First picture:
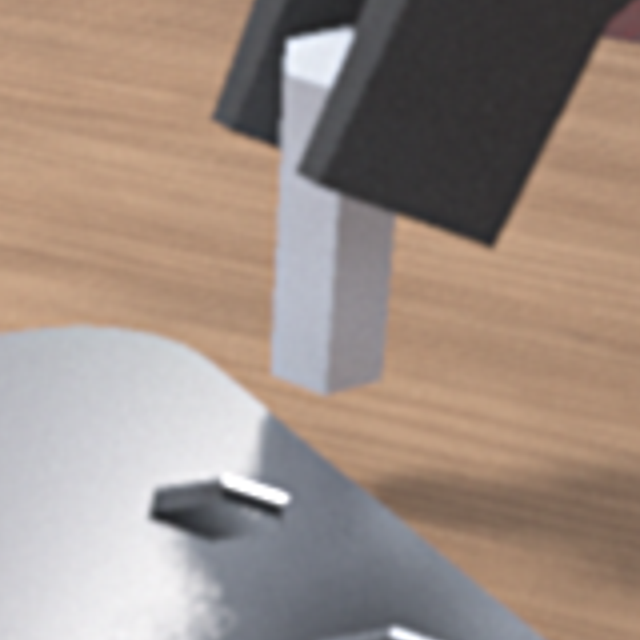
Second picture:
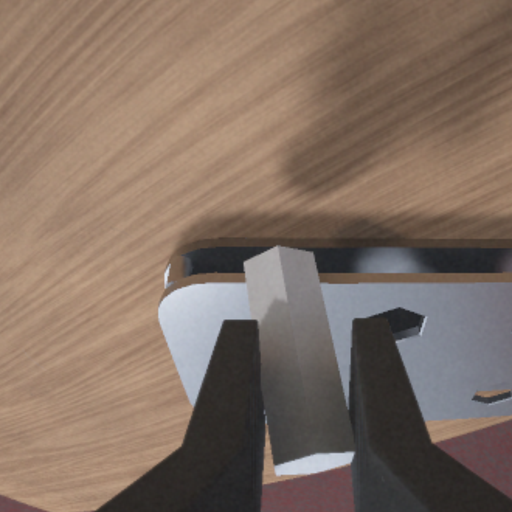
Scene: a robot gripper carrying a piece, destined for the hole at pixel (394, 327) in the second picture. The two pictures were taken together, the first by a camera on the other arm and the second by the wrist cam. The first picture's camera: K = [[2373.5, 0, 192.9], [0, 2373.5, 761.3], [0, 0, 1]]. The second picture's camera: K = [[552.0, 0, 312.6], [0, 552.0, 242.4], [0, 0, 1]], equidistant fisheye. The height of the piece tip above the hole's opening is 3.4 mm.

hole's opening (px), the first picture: (217, 508)
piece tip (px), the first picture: (327, 360)
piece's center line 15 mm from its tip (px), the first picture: (335, 241)
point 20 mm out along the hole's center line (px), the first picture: (227, 319)
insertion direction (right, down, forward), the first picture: [-0.04, 0.86, 0.51]
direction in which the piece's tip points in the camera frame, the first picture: [-0.02, 0.74, 0.67]
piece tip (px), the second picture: (279, 268)
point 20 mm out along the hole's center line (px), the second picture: (403, 409)
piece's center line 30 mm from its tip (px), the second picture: (308, 428)
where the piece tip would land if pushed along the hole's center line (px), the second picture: (279, 253)
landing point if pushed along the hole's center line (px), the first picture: (325, 388)

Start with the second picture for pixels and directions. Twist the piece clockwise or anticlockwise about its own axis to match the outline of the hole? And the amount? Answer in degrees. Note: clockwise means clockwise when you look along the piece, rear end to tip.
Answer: clockwise, 1°

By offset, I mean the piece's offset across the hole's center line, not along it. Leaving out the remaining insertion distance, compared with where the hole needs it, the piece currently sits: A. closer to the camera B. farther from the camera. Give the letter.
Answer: A

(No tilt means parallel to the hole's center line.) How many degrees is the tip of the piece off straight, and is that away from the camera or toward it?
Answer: 7°, toward the camera

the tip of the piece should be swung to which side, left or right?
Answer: right

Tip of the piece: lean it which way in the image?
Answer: Right

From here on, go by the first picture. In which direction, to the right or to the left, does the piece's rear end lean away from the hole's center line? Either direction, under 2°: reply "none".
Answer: none
